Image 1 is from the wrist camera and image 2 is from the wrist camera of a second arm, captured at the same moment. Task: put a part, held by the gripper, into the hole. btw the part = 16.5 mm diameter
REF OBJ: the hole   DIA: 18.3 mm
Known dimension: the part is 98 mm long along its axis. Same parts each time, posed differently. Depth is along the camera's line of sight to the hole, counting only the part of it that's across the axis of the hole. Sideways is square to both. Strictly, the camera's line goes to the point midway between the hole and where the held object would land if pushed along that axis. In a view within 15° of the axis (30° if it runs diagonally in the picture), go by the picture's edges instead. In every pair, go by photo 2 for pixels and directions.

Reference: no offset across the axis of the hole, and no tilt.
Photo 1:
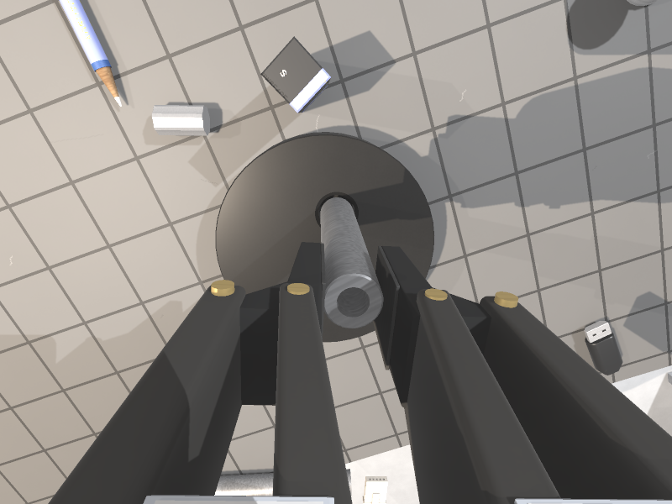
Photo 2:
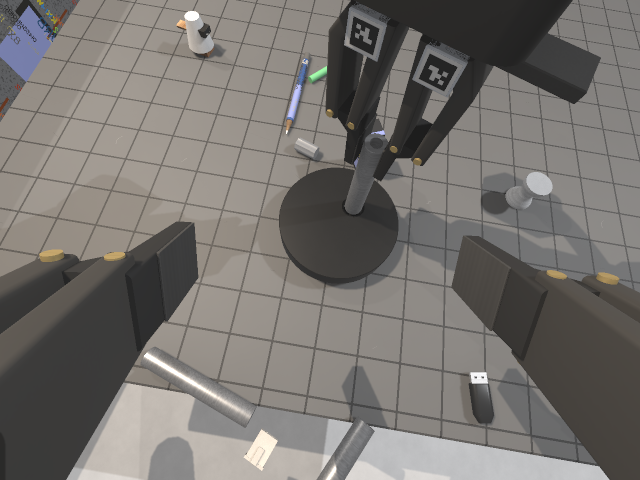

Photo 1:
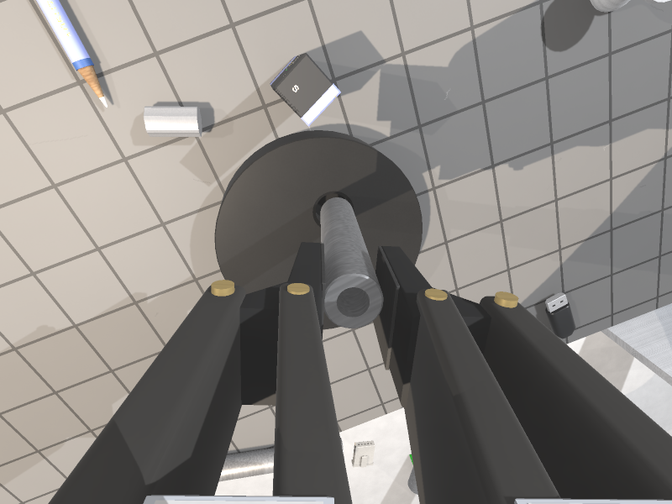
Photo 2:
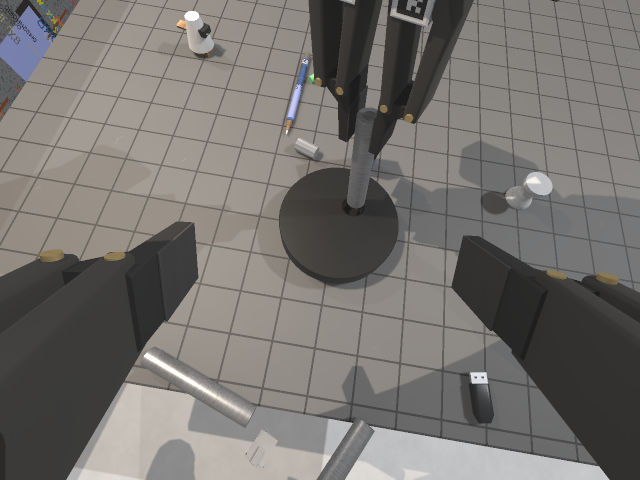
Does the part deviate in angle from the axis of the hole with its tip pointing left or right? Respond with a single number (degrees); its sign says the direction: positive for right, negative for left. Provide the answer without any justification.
6
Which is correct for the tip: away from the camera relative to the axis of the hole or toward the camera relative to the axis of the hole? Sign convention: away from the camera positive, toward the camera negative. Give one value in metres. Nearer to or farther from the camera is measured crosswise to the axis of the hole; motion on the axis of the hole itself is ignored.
0.002
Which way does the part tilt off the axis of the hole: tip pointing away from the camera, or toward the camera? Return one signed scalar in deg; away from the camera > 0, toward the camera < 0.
-6
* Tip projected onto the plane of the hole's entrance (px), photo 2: (354, 205)
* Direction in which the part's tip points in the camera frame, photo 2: [0.01, 0.47, 0.88]

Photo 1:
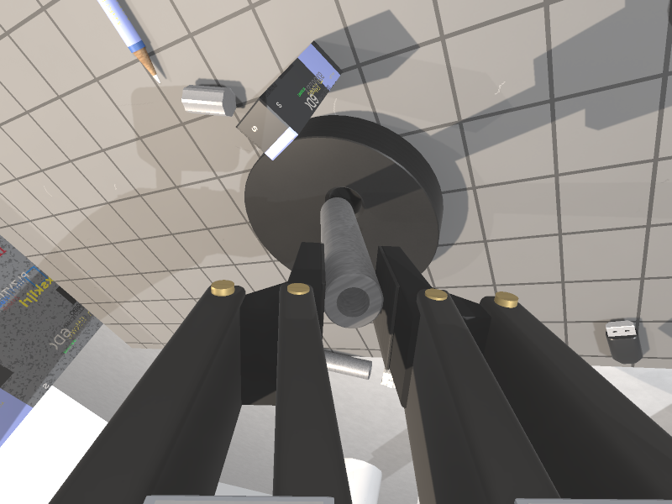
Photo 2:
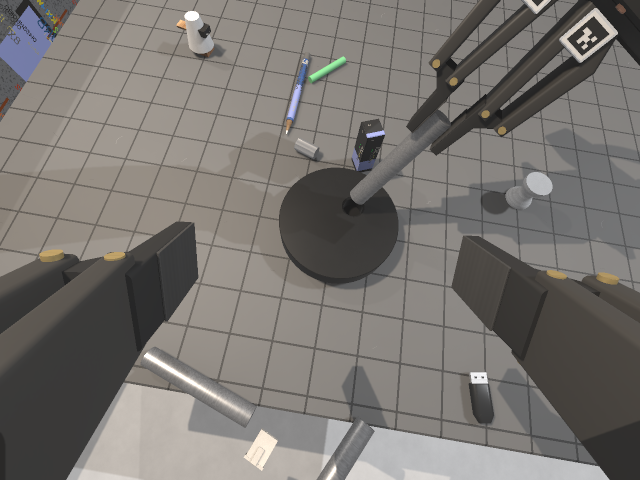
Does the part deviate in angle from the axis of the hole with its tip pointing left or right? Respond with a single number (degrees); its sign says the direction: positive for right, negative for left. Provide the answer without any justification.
-22
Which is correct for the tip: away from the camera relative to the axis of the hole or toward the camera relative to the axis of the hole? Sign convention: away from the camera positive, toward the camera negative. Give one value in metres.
0.004
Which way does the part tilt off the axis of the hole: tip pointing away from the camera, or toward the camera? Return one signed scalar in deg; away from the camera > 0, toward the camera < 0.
-24
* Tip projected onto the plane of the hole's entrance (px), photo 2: (354, 203)
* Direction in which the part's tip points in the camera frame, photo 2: [-0.53, 0.48, 0.70]
